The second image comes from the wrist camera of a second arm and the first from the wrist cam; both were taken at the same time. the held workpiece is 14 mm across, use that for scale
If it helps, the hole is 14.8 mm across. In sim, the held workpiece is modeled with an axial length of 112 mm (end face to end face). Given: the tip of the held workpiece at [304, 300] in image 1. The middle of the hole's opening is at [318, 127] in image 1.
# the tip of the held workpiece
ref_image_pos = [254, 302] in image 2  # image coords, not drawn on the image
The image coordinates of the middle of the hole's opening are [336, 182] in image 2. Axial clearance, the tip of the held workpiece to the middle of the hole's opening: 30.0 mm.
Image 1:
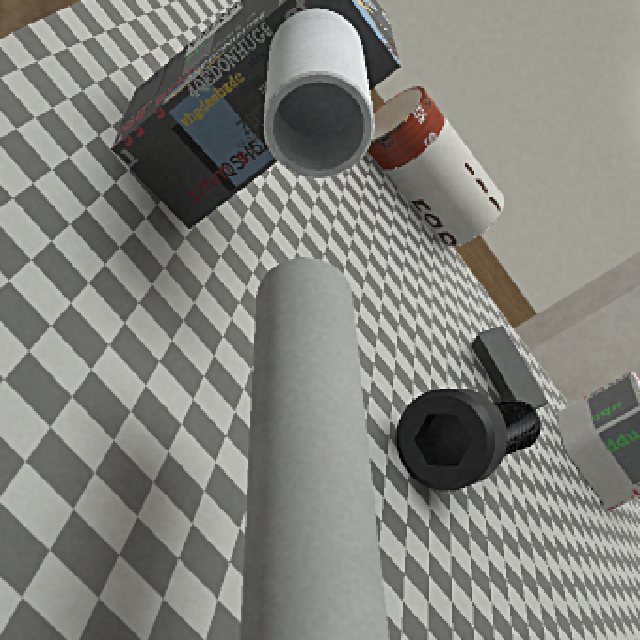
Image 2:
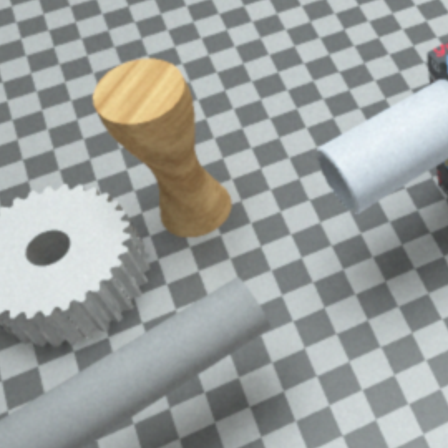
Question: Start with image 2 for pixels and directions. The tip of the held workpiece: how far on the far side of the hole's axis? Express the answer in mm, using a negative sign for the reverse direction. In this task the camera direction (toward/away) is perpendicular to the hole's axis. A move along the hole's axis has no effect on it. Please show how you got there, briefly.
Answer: Image 2: tip at [254, 302], hole at [336, 182]
Image 1: tip at [304, 300], hole at [318, 127]
Let g be the gap along the axis, d the offset away from image 2's camera, and s the offset downward in image 2
s ≈ 14.0 mm
In image 2 it looks 29.9 mm out along the axis: 0.97 g + 0.23 d - 0.01 s = 29.9
In image 1 it looks -3.0 mm across the axis (right is positive): -1.0 d + 0.04 s = -3.0
Solving: g = 30.1 mm, d = 3.6 mm
Answer: 3.6
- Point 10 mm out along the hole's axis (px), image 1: [319, 152]
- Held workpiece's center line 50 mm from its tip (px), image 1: [311, 550]
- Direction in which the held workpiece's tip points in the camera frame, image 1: [-0.02, -0.60, 0.80]
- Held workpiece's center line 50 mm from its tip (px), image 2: [37, 437]
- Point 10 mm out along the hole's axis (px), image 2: [299, 203]
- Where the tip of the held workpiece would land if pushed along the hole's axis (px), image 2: [364, 234]
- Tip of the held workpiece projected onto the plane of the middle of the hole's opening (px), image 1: [304, 208]
